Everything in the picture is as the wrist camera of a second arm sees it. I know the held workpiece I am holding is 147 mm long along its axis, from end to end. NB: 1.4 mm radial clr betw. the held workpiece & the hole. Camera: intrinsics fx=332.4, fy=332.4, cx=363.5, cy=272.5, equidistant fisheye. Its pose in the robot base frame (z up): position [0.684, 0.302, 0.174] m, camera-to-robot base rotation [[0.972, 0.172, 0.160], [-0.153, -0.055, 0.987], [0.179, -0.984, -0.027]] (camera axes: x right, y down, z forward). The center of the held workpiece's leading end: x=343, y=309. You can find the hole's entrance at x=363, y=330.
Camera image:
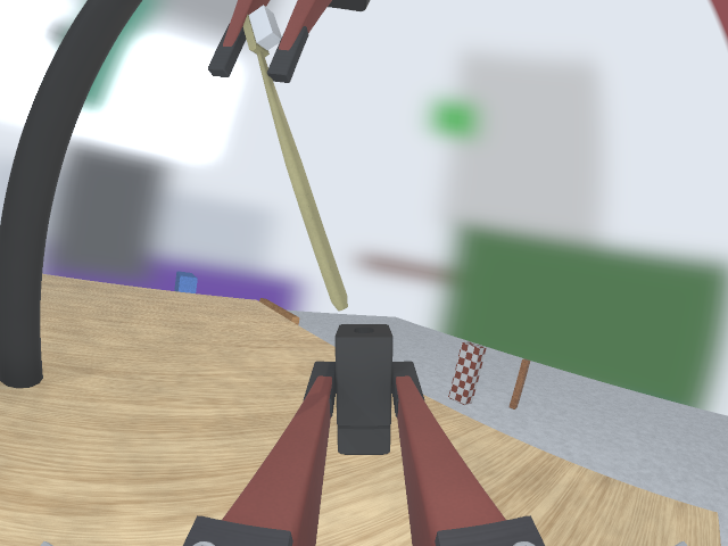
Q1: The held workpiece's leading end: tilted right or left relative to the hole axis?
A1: right
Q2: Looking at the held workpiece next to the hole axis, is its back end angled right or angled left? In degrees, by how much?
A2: left, 19°
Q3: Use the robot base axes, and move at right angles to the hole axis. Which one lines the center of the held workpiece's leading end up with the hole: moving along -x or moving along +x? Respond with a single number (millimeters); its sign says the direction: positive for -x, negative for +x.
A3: -8.5
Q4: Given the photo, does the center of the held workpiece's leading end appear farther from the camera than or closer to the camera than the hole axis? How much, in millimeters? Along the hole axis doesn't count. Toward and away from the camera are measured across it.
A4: Can't tell exactly from this view: probably between 7.0 mm closer and 3.0 mm farther. I'd look again from closer, or from another side.
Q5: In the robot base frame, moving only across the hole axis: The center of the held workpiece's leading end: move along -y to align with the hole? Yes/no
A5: no
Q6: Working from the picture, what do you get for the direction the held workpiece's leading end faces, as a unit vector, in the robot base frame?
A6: [0.48, -0.08, -0.87]
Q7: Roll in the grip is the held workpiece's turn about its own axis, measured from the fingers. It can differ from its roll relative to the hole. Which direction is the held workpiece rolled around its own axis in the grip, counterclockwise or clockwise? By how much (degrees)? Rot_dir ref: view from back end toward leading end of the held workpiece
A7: clockwise, 20°
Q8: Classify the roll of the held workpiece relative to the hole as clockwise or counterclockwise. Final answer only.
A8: clockwise
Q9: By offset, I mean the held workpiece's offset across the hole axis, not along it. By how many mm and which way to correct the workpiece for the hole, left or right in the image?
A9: 8.2 mm right
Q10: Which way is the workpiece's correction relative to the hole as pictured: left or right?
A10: Right
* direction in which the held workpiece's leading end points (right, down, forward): [0.33, 0.94, 0.02]
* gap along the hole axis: 9.1 mm
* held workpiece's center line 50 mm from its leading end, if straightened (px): x=343, y=179
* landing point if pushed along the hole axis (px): x=343, y=332
